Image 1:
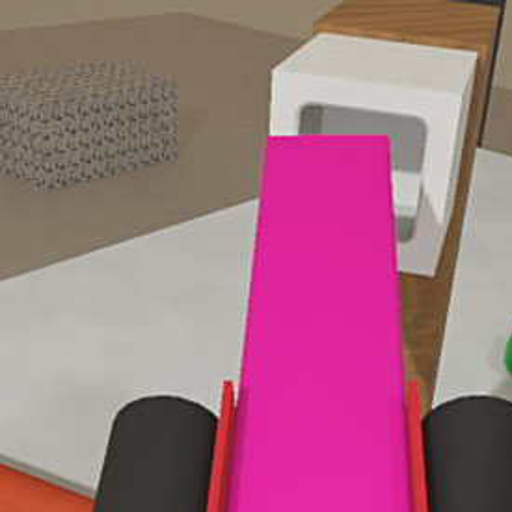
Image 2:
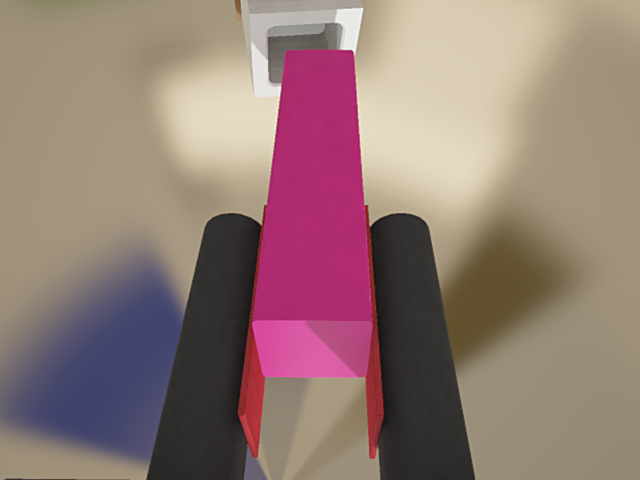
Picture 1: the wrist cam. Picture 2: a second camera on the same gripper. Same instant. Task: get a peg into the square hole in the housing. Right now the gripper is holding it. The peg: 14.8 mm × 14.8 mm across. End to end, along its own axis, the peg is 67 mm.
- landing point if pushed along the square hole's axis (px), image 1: (339, 172)
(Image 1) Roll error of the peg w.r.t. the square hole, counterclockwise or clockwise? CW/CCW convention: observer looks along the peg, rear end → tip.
counterclockwise
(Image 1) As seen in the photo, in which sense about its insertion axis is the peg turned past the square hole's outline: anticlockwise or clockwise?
anticlockwise
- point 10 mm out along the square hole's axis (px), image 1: (342, 201)
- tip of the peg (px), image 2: (320, 81)
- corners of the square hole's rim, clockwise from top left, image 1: (298, 103), (428, 121), (410, 247), (290, 228)
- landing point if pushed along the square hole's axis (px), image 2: (314, 56)
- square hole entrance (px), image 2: (304, 56)
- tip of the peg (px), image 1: (328, 189)
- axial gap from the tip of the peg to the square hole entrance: 8 mm
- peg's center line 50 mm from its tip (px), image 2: (315, 251)
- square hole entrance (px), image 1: (356, 177)
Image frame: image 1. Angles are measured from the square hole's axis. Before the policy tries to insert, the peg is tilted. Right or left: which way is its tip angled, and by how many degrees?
Left, 10 degrees
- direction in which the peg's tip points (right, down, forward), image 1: [0.01, -0.74, 0.67]
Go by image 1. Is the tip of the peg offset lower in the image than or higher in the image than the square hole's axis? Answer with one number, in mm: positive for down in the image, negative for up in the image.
-1
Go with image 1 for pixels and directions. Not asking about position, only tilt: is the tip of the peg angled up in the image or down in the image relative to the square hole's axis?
up
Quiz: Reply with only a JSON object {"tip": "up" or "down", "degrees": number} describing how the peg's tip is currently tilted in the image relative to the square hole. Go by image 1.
{"tip": "up", "degrees": 15}
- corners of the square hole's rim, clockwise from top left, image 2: (267, 28), (344, 23), (336, 80), (268, 85)
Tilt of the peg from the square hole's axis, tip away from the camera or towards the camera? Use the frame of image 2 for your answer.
away
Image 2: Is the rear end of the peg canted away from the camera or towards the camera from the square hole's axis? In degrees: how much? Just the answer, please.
towards, 17 degrees
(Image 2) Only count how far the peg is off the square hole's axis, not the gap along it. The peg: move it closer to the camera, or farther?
Closer
